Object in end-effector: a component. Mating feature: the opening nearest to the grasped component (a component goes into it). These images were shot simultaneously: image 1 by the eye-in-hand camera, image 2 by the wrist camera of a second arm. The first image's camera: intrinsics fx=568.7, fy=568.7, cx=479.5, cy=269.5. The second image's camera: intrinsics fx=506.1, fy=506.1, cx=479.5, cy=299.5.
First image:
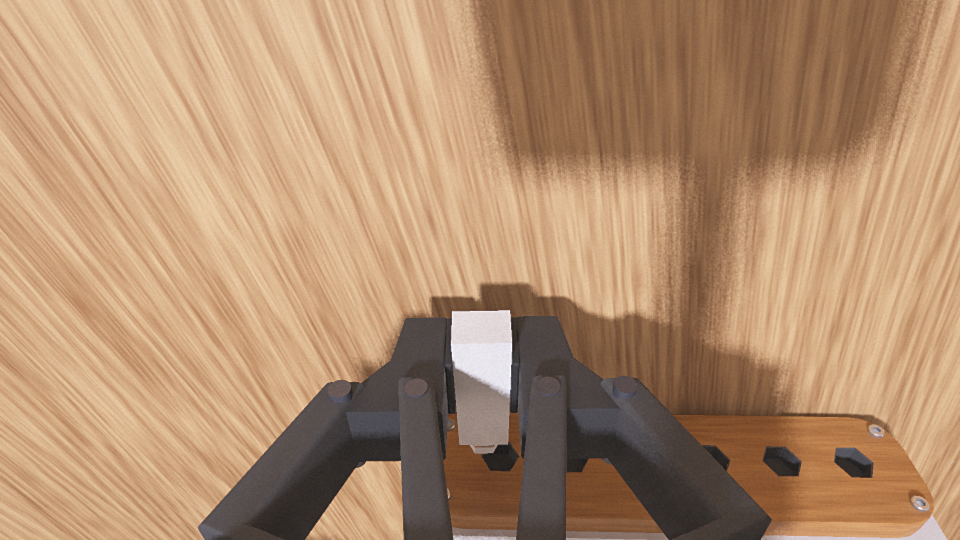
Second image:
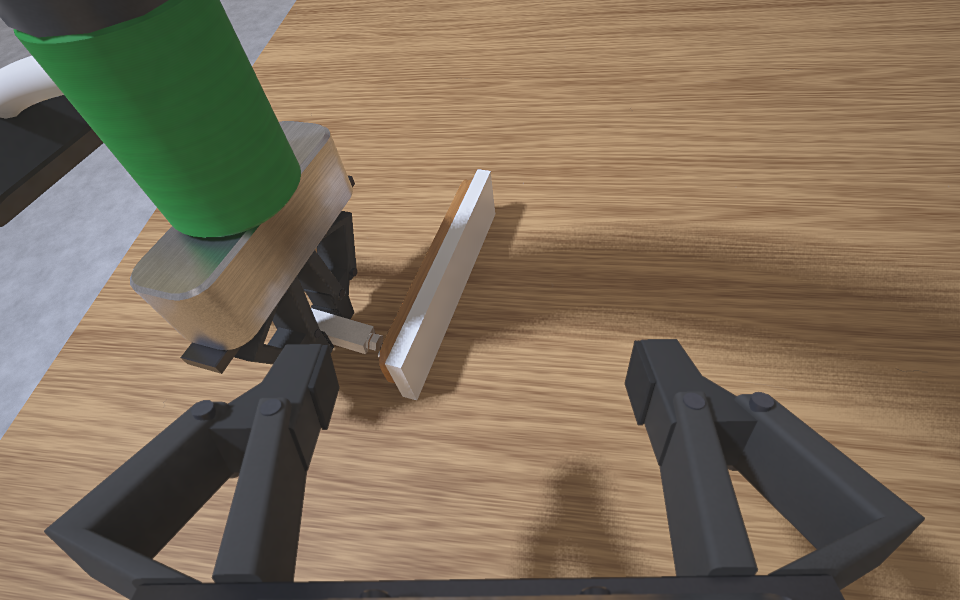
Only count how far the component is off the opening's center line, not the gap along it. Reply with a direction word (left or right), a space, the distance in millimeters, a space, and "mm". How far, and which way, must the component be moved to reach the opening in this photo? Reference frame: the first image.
right 4.6 mm

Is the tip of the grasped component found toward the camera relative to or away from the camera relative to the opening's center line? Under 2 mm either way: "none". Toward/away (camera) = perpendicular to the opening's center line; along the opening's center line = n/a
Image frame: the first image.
none

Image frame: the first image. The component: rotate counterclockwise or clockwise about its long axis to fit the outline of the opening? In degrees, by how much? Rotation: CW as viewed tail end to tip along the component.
Clockwise, 2°

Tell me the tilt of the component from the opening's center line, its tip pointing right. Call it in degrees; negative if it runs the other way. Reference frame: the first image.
0

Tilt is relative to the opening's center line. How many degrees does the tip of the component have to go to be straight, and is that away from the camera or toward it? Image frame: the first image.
6°, toward the camera

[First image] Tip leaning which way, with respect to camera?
Away from the camera.
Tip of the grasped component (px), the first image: (483, 439)
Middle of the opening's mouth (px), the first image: (500, 456)
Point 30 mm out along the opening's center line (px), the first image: (501, 387)
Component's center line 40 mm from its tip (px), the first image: (481, 349)
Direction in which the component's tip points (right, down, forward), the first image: [0.02, 0.71, 0.70]
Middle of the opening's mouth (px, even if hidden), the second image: (399, 341)
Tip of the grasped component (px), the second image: (379, 343)
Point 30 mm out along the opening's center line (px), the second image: (350, 329)
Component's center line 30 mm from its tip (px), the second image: (328, 328)
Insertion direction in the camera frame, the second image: [0.94, 0.20, -0.26]
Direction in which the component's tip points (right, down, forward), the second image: [0.95, 0.26, -0.18]
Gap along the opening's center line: 9.8 mm
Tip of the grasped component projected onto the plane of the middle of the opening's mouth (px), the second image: (395, 347)
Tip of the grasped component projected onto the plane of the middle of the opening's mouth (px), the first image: (484, 460)

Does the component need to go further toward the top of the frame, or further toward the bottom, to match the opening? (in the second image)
Further toward the top

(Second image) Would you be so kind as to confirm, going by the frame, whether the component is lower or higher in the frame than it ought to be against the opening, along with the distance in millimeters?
Lower, 3.6 mm
